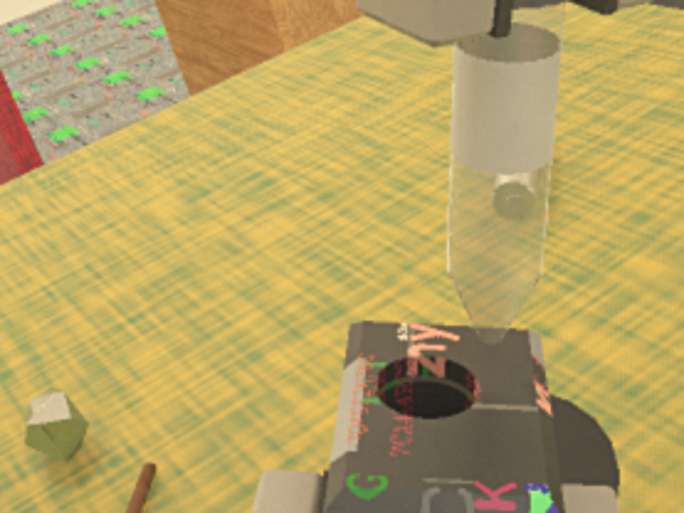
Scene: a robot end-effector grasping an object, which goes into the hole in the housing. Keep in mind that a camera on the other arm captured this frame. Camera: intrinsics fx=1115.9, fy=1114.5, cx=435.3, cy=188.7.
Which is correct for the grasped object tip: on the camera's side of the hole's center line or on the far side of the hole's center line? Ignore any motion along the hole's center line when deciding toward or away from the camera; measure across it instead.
far side

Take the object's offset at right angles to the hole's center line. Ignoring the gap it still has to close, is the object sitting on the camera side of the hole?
No

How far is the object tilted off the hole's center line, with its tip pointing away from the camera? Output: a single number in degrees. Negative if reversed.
4

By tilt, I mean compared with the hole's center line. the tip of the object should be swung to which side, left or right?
left

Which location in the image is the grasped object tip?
(490, 336)

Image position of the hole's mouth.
(426, 386)

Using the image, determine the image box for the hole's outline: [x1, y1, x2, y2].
[373, 355, 479, 418]

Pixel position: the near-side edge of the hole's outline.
(422, 418)

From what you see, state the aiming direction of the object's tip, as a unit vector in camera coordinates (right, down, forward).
[-0.02, 0.87, 0.49]

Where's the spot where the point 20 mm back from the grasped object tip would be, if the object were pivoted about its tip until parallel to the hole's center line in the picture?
(501, 213)

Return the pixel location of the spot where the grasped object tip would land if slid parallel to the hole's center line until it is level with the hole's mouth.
(487, 368)
